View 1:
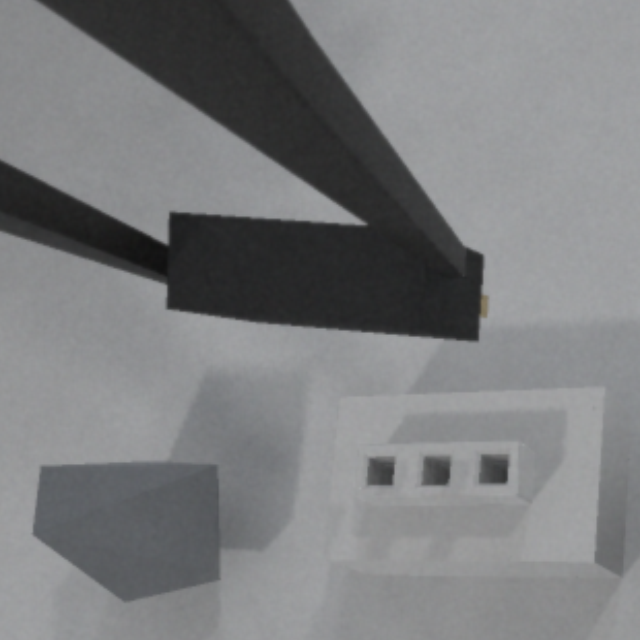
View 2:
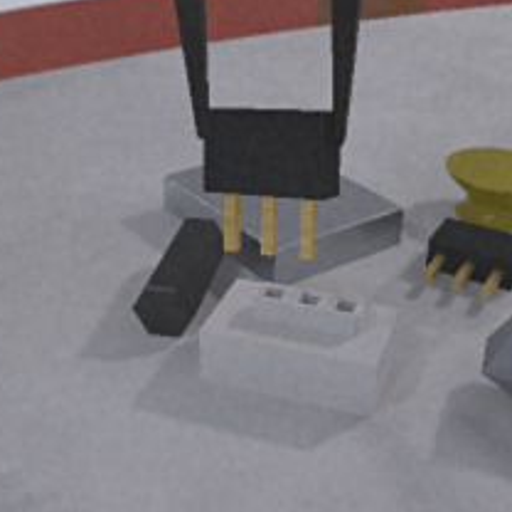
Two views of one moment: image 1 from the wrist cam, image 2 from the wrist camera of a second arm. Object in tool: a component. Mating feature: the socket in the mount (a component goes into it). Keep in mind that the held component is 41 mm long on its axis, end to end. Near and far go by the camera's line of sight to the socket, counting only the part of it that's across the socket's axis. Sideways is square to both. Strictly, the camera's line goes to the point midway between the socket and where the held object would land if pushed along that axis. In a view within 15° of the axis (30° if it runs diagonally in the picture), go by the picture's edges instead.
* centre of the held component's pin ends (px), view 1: [411, 300]
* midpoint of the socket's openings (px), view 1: [434, 469]
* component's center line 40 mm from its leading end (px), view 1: [296, 271]
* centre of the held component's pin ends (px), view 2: [269, 254]
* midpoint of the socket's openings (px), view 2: [309, 298]
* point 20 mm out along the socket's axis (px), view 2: [311, 242]
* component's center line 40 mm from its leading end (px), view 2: [271, 113]
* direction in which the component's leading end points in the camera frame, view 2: [0.00, 0.98, 0.21]
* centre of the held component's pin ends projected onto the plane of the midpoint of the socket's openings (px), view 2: [267, 331]
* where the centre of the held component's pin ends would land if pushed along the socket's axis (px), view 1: [473, 355]

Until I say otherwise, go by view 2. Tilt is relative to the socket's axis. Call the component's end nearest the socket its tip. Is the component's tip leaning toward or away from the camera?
It's leaning toward the camera.

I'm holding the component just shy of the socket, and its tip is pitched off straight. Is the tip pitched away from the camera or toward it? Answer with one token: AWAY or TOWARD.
TOWARD

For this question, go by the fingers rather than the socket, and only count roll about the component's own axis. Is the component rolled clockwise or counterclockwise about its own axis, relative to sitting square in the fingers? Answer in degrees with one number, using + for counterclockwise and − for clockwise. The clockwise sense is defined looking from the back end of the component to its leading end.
-6

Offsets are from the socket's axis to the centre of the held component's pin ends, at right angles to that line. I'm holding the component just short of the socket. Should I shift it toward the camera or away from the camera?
I should shift it away from the camera.

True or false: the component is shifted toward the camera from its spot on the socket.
True

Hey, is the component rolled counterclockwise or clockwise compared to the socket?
clockwise
